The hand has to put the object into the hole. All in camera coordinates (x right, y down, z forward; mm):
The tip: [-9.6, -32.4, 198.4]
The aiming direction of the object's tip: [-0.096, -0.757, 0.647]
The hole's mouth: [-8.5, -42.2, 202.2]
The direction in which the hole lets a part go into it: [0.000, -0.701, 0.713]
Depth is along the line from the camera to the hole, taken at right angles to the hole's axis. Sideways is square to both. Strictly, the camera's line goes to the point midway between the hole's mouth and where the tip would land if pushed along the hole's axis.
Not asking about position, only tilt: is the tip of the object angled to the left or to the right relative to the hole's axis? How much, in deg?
6° left
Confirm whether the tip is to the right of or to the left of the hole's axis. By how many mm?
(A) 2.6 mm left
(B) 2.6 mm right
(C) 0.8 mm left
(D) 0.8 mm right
C
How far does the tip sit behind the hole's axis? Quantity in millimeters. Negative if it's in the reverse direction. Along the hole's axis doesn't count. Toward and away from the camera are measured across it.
4.4
